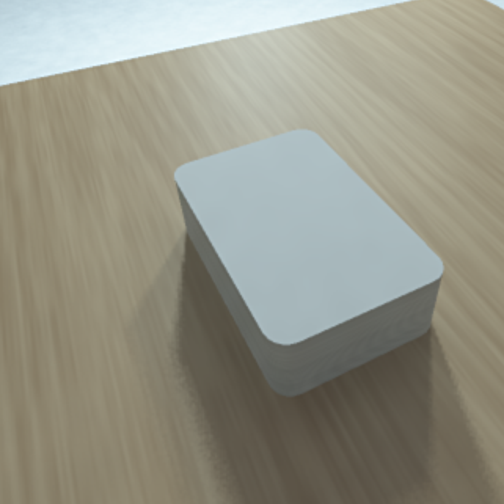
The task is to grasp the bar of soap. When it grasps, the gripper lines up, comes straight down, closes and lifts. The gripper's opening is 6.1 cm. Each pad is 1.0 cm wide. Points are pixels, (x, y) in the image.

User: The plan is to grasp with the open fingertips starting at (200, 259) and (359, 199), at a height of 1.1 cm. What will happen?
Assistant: It's held firmly, and lifts cleanly.
